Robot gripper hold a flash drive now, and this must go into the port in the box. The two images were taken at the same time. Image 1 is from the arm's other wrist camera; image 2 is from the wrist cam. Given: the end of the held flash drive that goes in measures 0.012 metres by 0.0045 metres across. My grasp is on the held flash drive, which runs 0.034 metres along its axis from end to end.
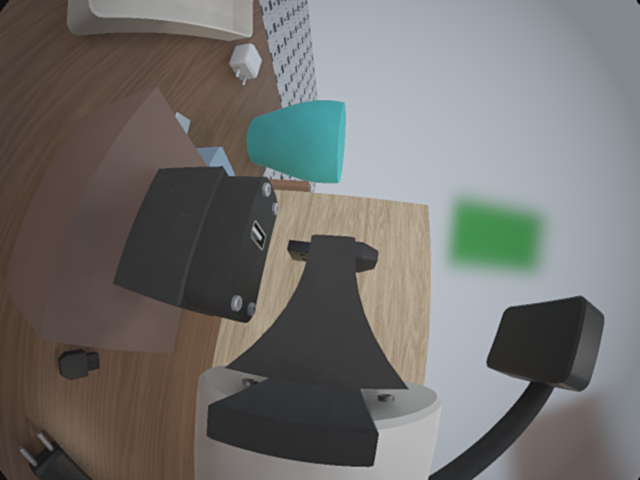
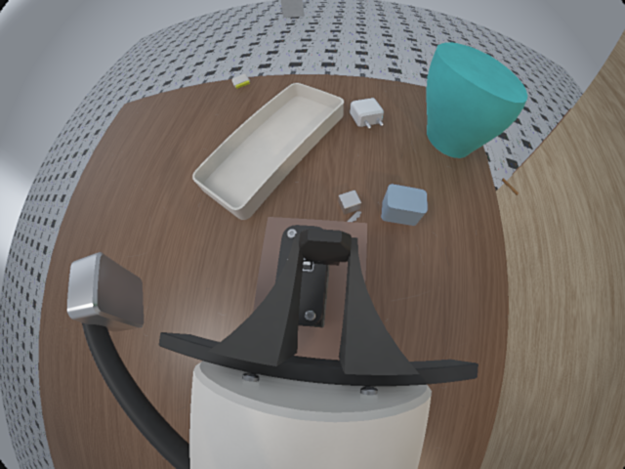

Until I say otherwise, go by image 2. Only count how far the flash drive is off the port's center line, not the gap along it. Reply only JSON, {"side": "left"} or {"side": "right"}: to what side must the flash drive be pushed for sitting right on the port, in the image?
{"side": "left"}
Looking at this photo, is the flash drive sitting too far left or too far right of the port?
It's sitting too far right.
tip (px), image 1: (290, 250)
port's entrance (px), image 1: (258, 235)
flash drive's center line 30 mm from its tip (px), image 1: (366, 259)
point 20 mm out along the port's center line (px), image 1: (313, 242)
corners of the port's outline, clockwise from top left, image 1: (255, 221), (265, 236), (262, 249), (251, 235)
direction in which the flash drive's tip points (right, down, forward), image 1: [-0.99, -0.11, 0.13]
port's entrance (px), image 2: (300, 264)
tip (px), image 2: (326, 260)
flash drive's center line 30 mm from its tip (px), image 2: (325, 239)
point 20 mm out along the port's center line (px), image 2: (294, 253)
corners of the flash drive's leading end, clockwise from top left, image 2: (314, 254), (339, 256), (339, 265), (313, 263)
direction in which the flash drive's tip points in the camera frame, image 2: [0.07, 0.34, 0.94]
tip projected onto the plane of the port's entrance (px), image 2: (327, 264)
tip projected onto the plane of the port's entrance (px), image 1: (269, 247)
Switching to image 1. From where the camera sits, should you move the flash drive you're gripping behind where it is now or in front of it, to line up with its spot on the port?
In front
